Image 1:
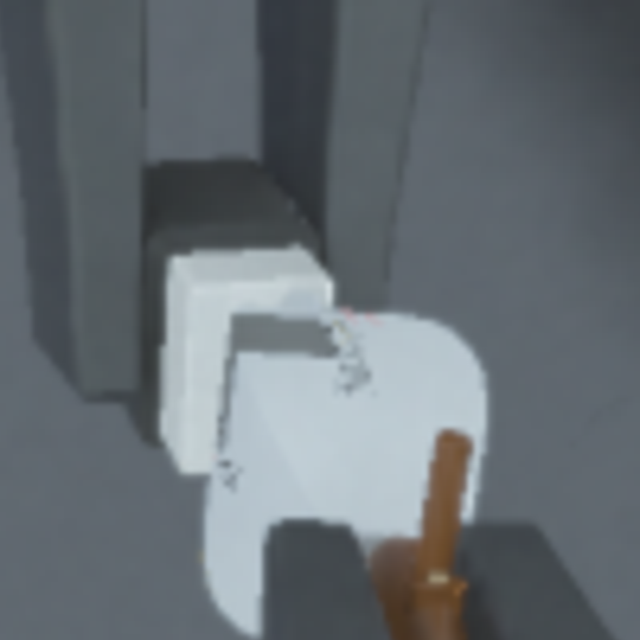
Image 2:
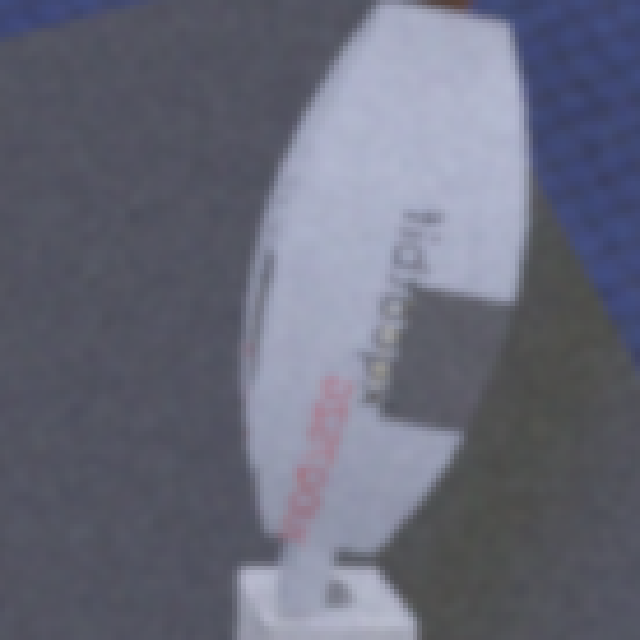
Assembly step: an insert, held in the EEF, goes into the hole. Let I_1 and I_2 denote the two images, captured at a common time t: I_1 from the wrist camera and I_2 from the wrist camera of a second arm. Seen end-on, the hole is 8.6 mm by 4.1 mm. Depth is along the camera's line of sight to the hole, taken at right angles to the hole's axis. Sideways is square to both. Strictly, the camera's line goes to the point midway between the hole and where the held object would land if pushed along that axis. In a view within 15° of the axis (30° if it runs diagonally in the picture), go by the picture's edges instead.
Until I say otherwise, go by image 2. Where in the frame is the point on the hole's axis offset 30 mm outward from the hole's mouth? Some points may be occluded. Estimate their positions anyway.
[346, 177]
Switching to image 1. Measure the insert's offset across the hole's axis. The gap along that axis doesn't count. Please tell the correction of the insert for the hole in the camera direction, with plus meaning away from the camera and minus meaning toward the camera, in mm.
+1.3 mm
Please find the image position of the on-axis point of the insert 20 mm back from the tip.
[331, 449]
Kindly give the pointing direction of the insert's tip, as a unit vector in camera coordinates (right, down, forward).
[-0.03, -0.43, 0.90]
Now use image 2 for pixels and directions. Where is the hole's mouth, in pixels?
[323, 591]
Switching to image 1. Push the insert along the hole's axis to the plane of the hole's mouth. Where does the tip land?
[292, 334]
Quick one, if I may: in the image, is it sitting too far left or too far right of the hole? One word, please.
right
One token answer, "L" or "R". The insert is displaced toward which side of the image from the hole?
R
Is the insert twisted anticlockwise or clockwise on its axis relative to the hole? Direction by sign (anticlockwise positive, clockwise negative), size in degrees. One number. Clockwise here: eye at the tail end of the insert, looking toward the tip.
-4
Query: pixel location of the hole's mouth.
[257, 379]
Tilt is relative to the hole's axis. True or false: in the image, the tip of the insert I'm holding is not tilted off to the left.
True
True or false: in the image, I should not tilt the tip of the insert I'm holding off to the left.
False
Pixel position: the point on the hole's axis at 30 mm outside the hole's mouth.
[391, 573]
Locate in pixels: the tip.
[294, 337]
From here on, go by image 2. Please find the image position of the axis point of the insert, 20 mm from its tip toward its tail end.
[364, 327]
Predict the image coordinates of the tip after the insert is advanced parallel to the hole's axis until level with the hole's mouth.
[297, 603]
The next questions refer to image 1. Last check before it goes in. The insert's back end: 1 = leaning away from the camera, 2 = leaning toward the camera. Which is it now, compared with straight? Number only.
2
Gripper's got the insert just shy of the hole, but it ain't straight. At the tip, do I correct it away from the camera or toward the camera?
Toward
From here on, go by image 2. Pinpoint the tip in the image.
[297, 597]
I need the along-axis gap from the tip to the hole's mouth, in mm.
0.4
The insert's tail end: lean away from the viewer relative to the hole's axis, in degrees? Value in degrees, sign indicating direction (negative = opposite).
0
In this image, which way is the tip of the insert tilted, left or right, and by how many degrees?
Left, 10 degrees
